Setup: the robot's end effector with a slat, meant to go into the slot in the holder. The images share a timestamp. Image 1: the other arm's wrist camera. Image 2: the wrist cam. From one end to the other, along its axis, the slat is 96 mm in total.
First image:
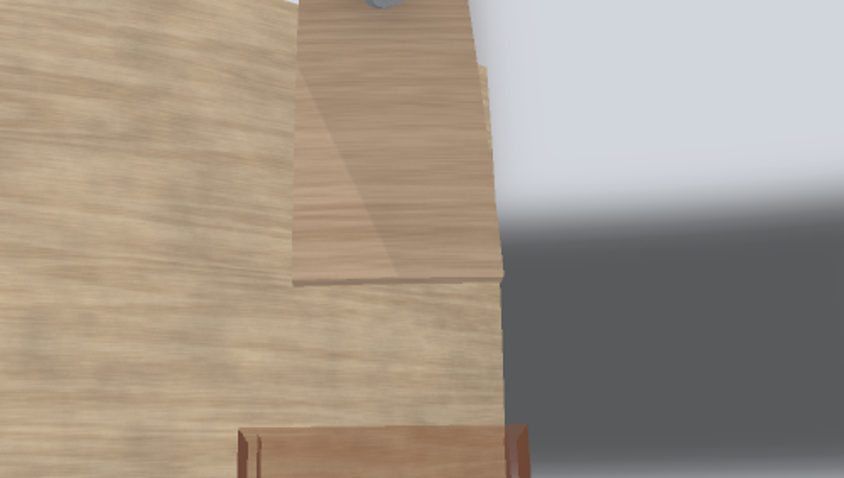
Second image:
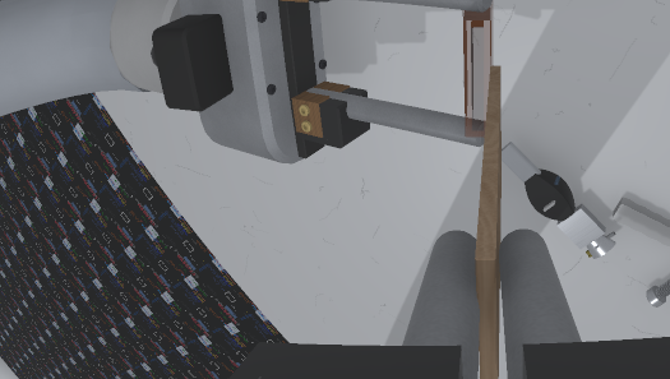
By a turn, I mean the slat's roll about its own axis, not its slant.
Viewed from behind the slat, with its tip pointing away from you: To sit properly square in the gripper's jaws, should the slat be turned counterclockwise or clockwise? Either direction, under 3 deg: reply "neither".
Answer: neither
